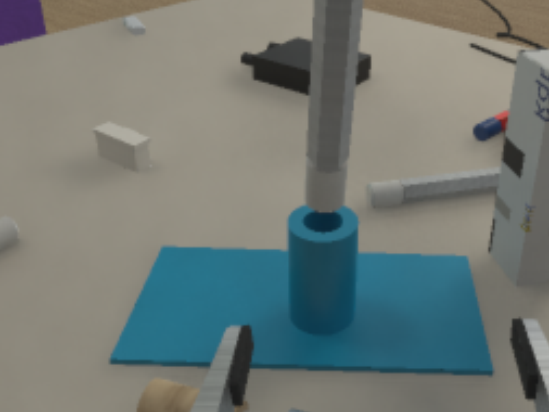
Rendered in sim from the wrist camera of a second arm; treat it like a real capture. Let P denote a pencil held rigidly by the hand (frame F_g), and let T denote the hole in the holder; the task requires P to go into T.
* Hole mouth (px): (323, 220)
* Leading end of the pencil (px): (324, 202)
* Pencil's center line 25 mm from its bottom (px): (330, 120)
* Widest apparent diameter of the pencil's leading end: 32 px
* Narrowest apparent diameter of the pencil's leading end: 21 px
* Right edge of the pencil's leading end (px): (340, 202)
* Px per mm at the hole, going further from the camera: 1.9
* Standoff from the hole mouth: 20.3 mm
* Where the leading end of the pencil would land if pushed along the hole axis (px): (323, 265)
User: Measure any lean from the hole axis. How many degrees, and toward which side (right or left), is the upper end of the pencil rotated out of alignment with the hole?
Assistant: 3° to the right
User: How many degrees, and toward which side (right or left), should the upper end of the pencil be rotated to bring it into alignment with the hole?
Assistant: 3° to the left
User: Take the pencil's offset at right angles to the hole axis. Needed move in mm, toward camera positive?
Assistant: -21.4 mm
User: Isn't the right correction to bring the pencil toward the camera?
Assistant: No
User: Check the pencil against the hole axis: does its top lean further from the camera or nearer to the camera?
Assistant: Nearer
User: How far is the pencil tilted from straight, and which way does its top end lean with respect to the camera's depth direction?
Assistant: 8 degrees, top end toward the camera
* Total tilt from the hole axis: 8 degrees
